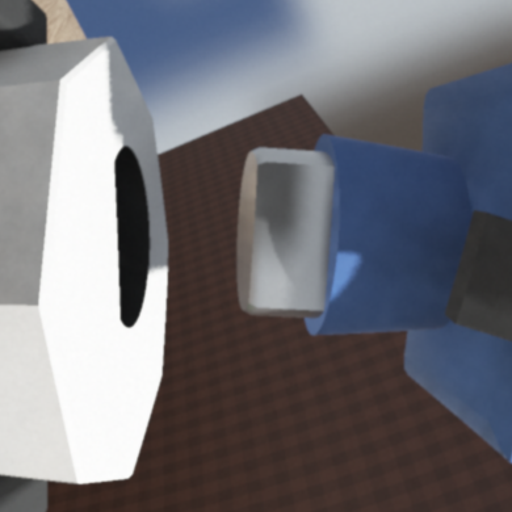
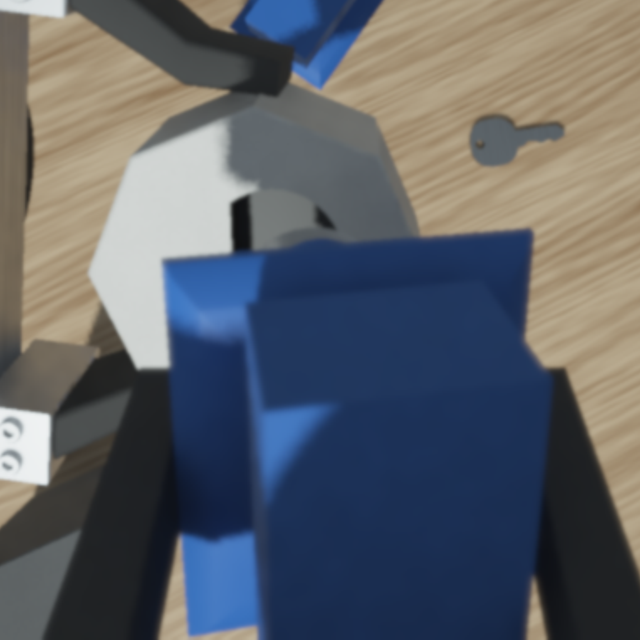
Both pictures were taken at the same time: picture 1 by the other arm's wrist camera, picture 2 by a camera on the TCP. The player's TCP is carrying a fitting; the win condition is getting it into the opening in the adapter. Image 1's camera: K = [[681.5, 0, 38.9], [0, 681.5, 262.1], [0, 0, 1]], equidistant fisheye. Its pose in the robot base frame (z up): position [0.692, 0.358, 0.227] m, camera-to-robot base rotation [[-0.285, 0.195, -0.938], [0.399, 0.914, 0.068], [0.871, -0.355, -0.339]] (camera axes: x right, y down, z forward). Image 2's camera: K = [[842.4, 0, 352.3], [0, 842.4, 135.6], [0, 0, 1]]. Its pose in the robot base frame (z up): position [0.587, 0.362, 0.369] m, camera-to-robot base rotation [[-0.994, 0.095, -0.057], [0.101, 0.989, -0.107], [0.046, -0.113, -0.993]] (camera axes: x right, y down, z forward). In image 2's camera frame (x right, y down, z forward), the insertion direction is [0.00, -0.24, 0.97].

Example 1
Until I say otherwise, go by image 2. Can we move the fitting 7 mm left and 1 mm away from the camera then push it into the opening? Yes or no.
No. Tilt the fitting's tail end 12.3 degrees left and 2.6 degrees towards the camera, pivoting on its tip. Then make that move, and push it straight in.
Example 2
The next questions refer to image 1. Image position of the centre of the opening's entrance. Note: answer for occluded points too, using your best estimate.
[130, 237]
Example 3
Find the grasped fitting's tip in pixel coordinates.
[247, 230]
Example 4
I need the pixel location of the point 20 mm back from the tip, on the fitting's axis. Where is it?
[372, 238]
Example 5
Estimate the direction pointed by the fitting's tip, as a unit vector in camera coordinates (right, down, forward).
[-0.99, -0.05, 0.16]
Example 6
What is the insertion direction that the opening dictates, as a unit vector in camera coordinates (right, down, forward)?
[-0.93, 0.01, 0.37]
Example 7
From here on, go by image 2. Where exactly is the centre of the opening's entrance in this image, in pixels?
[272, 256]
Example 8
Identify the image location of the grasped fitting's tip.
[307, 291]
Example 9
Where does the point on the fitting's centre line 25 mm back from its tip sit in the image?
[333, 377]
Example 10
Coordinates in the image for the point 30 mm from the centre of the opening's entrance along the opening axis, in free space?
[254, 329]
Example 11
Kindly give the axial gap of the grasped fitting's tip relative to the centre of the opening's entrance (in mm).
16
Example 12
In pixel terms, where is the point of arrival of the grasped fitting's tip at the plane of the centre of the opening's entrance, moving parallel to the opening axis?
[311, 255]
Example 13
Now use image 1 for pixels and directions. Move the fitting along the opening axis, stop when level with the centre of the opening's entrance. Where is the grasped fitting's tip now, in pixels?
[141, 232]
